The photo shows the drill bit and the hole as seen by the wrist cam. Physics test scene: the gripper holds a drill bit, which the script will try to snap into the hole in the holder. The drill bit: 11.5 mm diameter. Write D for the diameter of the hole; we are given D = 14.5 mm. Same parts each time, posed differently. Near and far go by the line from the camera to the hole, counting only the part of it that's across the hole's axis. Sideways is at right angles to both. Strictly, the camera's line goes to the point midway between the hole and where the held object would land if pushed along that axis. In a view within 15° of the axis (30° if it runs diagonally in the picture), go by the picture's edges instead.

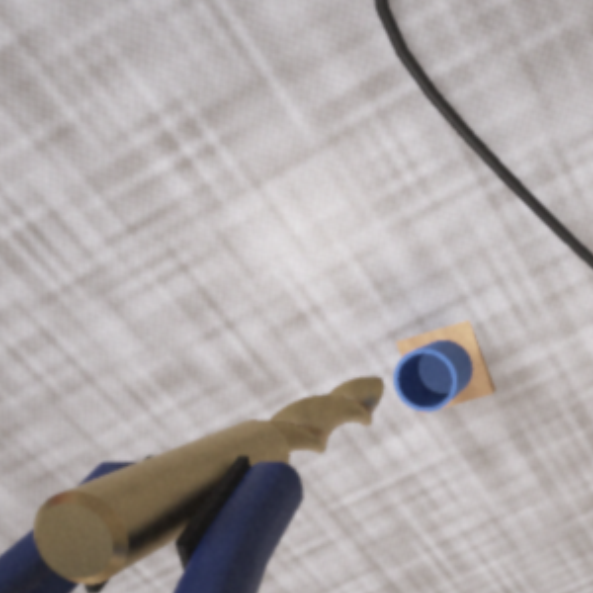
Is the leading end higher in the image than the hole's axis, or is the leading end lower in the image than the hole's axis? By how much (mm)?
1.5 mm lower
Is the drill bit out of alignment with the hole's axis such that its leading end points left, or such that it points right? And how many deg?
3 deg right
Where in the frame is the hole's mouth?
(425, 380)
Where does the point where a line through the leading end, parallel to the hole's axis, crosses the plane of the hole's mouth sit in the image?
(390, 386)

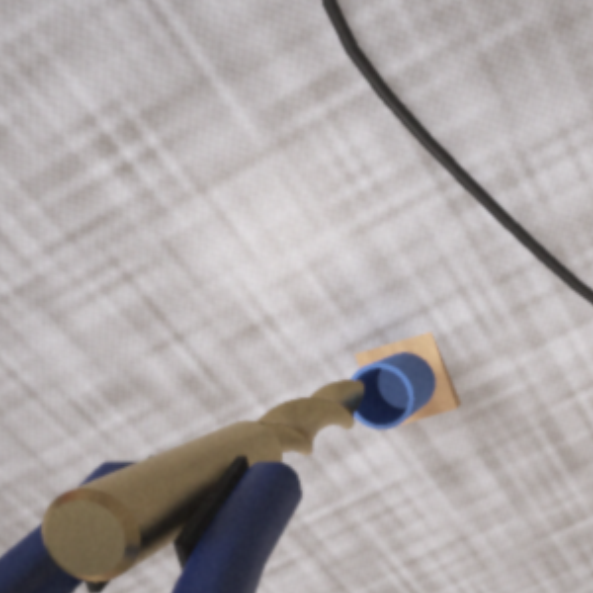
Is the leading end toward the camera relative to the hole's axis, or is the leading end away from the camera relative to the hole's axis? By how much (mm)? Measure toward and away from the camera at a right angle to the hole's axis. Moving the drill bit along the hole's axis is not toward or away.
4.7 mm away
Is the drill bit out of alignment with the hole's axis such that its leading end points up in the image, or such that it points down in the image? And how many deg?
0 deg
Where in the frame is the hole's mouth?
(380, 396)
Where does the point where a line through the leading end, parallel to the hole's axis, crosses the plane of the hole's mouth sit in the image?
(358, 396)

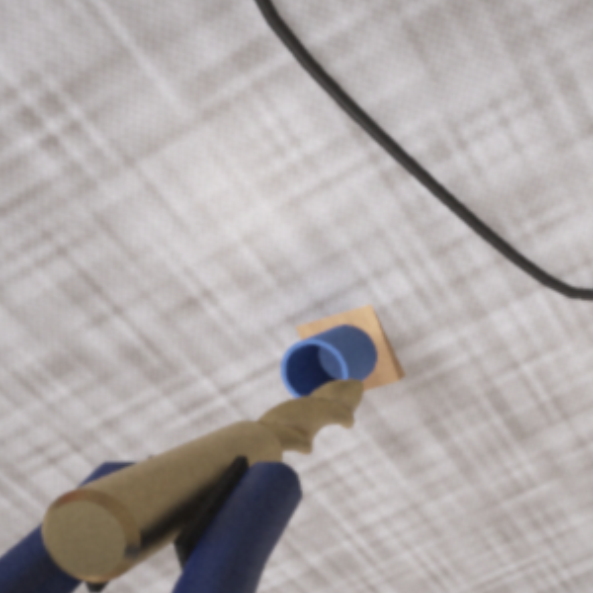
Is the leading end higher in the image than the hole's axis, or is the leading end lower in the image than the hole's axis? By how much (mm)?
4.8 mm lower
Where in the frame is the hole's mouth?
(314, 372)
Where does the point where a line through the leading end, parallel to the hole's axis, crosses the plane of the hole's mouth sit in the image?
(361, 391)

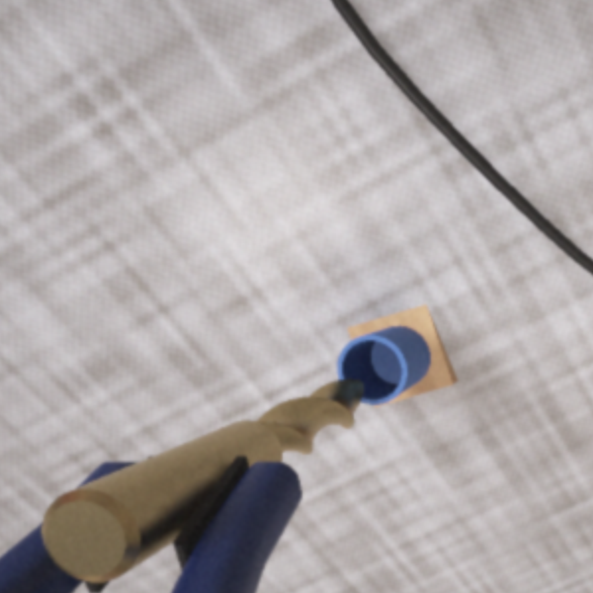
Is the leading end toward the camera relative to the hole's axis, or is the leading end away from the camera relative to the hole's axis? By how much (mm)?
8.3 mm away
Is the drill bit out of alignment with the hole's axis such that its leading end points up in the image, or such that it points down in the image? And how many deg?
0 deg
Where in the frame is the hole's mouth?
(371, 370)
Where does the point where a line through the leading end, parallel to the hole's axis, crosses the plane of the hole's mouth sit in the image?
(350, 399)

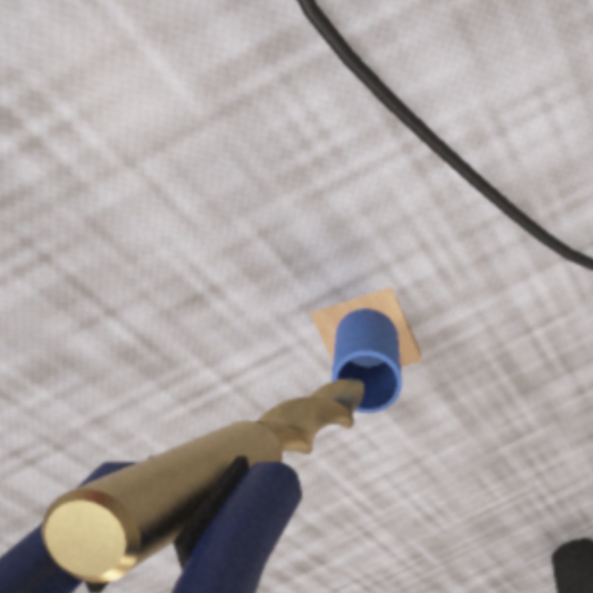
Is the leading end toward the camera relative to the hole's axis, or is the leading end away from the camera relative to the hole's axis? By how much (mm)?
2.5 mm away
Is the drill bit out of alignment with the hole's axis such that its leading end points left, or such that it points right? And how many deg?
15 deg right
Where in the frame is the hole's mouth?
(367, 382)
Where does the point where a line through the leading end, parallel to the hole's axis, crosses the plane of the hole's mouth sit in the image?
(349, 391)
